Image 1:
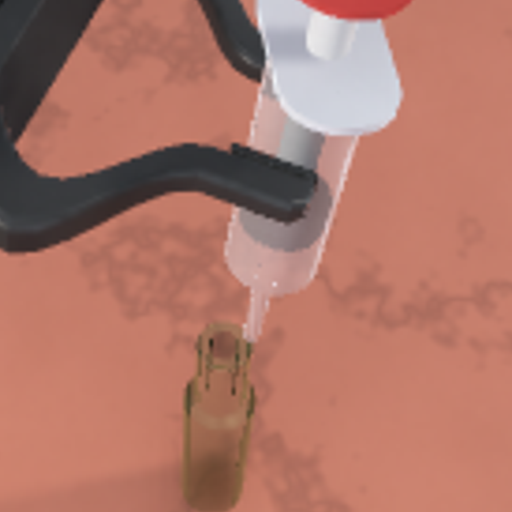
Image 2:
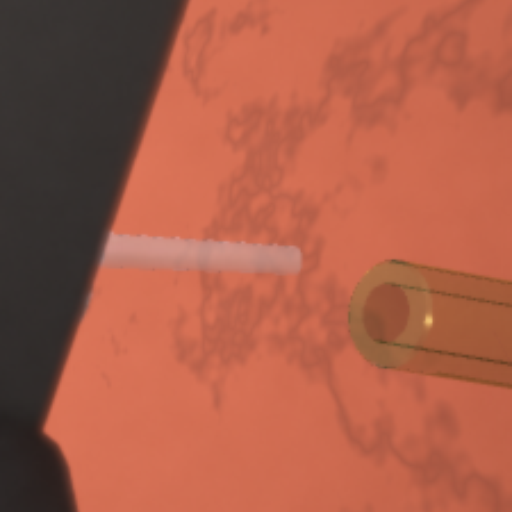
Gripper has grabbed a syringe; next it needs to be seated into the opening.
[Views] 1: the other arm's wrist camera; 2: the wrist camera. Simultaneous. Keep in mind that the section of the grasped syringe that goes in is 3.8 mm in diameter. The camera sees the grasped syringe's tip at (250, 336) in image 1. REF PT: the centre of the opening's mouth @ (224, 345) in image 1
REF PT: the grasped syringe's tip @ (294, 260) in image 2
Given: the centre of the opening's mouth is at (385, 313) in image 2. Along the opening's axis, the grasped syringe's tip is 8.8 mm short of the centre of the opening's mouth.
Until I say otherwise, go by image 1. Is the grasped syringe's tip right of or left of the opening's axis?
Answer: right

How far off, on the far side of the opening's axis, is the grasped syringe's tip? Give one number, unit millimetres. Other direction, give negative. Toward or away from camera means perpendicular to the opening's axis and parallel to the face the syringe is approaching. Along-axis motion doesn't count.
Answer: -1.9

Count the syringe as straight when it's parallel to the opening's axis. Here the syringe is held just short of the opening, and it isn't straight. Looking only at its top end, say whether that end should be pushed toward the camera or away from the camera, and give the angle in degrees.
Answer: Toward the camera, 10°

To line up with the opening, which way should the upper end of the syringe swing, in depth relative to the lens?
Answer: Toward the lens

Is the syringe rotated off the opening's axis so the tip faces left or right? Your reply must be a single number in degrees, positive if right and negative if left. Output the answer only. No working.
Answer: -5

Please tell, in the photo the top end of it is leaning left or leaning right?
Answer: right

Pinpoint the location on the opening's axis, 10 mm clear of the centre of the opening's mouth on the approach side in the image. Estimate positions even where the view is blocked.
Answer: (226, 322)

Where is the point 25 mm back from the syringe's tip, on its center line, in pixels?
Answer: (272, 254)

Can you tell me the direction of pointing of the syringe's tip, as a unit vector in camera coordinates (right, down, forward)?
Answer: [-0.12, 0.48, 0.87]

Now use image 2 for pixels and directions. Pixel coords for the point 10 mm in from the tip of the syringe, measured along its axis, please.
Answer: (203, 255)

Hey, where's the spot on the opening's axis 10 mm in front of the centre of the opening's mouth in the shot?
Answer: (301, 298)

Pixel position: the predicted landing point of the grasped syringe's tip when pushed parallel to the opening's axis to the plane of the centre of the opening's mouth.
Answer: (366, 273)

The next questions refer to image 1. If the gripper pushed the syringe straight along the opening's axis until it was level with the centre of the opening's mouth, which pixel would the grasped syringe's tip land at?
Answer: (247, 356)

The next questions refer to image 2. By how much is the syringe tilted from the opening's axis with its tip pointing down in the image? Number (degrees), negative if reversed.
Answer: -7

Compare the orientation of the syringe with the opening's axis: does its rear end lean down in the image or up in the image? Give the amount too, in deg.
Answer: 7° down
